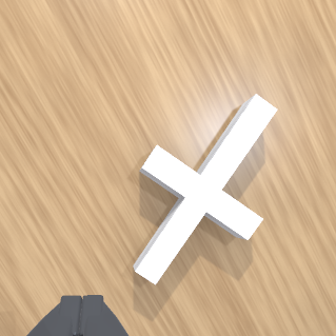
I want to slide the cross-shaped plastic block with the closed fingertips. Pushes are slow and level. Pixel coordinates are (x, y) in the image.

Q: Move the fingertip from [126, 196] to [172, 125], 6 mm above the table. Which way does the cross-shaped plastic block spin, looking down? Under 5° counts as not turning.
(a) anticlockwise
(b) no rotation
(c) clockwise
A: c
